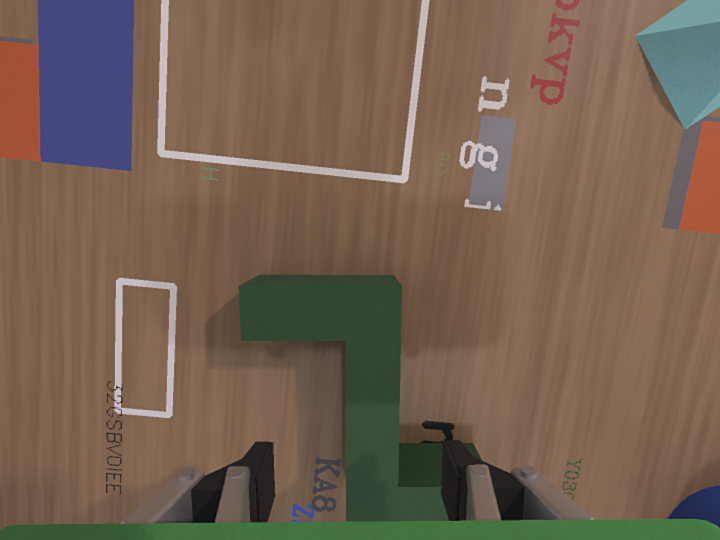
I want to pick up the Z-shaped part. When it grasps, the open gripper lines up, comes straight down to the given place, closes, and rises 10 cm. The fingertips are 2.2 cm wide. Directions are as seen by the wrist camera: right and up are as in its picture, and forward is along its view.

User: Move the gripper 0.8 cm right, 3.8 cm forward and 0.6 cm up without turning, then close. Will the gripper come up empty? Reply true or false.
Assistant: false

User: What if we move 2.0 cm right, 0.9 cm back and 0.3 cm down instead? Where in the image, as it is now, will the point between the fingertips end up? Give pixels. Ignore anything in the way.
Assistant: [418, 491]

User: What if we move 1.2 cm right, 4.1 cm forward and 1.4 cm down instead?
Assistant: [383, 450]

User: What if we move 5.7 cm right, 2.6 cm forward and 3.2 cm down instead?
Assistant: [488, 507]

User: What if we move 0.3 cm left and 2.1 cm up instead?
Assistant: [349, 411]

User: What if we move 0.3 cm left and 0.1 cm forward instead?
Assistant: [350, 466]

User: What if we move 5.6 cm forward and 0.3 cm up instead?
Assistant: [358, 402]

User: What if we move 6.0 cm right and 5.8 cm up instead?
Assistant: [523, 309]
